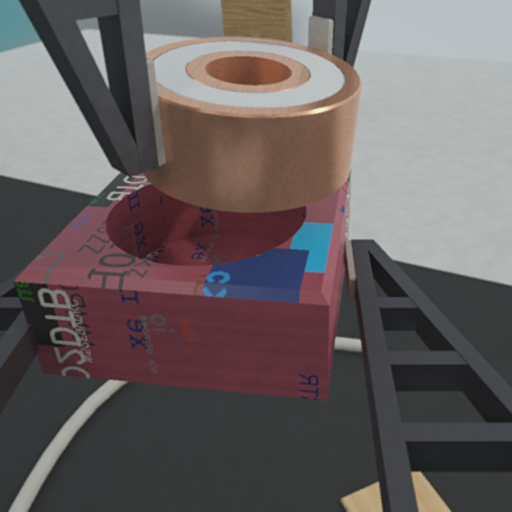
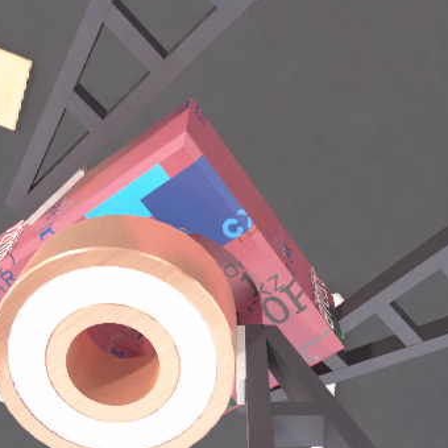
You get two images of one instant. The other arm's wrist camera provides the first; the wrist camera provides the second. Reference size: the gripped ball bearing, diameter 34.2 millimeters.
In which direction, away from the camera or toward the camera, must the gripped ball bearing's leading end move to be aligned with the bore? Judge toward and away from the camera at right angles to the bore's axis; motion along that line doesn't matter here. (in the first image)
away
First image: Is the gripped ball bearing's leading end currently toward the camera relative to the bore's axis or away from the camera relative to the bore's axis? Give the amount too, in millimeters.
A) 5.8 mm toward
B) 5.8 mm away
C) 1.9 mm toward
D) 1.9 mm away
C
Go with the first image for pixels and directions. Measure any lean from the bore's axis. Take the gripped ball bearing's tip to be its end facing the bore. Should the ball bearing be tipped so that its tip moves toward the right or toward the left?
Its tip should move toward the right.
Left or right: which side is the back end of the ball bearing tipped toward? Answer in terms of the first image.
Right
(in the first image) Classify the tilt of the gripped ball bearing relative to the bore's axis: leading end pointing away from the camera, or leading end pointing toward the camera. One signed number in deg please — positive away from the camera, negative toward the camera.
5
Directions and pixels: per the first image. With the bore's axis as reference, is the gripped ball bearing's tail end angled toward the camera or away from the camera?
toward
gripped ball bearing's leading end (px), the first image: (246, 157)
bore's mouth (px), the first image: (208, 211)
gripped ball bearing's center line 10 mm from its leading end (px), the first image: (248, 98)
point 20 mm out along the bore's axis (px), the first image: (196, 98)
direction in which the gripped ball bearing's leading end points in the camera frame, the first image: [-0.08, 0.81, 0.58]
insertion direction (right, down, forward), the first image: [0.00, 0.85, 0.52]
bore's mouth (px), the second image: (161, 320)
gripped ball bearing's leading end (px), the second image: (126, 321)
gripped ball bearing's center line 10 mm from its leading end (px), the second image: (117, 350)
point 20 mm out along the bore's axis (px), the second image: (151, 389)
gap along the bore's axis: 10.5 mm
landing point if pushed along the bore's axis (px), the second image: (133, 288)
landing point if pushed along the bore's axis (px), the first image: (250, 213)
